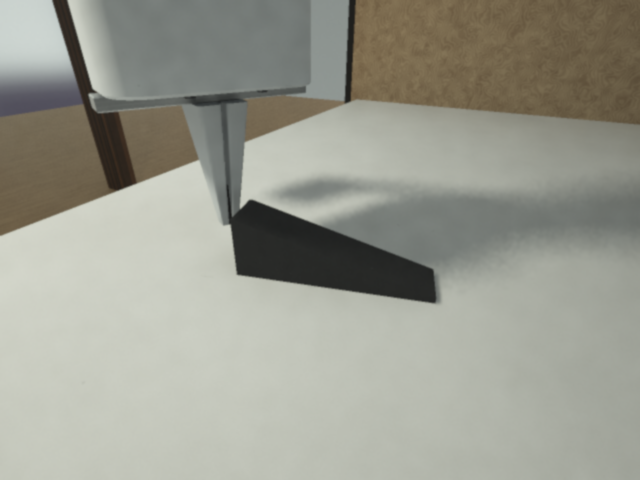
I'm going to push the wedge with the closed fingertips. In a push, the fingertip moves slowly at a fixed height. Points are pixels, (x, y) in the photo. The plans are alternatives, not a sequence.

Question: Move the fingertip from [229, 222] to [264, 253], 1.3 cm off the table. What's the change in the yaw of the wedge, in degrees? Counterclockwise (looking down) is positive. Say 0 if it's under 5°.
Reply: 15

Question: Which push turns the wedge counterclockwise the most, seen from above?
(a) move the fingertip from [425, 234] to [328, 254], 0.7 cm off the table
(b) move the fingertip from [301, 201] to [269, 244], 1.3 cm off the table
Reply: (b)

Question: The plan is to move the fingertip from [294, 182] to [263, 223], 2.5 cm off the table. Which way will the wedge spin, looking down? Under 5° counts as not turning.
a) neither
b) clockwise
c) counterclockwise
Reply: c

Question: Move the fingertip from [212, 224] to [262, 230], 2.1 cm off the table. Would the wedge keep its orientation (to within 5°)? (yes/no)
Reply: yes
